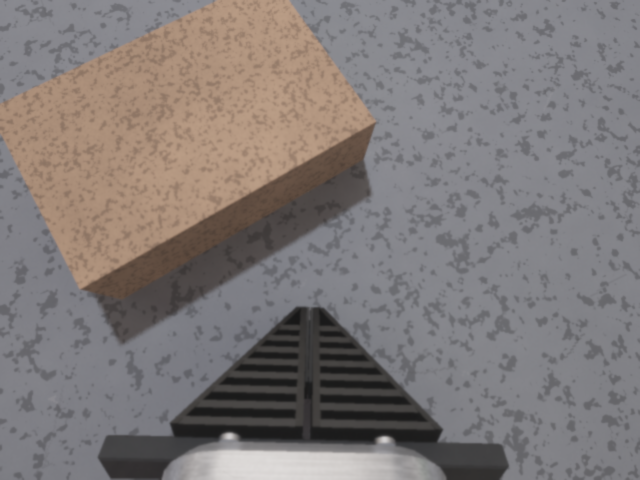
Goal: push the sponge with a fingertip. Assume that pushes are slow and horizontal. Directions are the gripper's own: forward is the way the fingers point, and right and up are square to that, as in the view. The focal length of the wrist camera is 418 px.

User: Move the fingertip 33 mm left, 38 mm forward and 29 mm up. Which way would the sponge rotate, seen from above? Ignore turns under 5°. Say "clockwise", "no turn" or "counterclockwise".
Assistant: no turn

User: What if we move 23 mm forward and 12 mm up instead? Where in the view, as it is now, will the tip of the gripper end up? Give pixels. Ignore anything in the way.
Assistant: (311, 243)

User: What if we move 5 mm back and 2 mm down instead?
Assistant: (309, 330)

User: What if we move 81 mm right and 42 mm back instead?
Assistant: (617, 447)

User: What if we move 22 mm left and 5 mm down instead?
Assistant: (243, 323)
